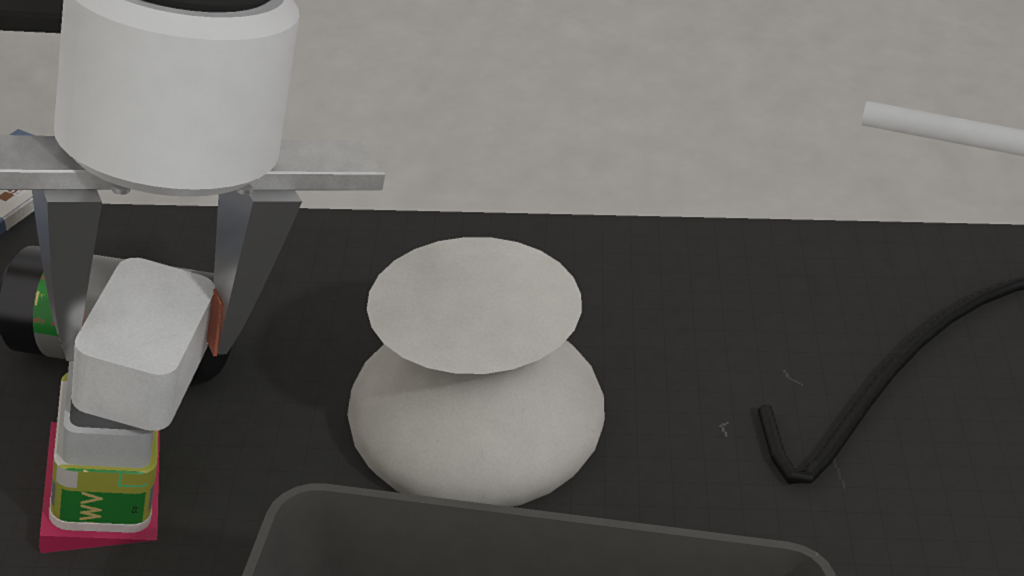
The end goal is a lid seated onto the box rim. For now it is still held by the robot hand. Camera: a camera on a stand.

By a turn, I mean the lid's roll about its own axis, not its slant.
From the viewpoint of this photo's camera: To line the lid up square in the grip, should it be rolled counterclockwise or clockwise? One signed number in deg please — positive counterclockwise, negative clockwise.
+30

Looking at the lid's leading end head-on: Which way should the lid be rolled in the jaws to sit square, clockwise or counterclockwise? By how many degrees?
30° clockwise
